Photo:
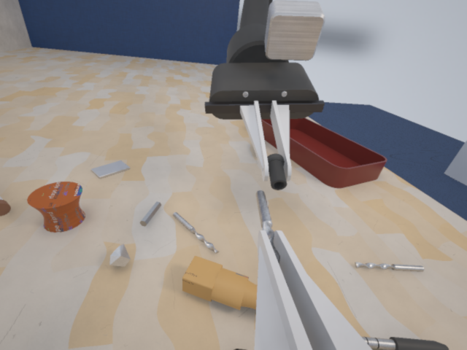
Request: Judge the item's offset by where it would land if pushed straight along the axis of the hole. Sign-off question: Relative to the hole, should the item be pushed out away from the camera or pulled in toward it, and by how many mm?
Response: Out away from the camera, 3 mm

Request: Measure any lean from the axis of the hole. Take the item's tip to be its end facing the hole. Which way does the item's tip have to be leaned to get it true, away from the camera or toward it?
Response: Toward

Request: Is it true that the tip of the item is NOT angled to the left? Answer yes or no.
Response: no

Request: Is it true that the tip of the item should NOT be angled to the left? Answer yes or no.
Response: yes

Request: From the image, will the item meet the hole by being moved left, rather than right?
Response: No
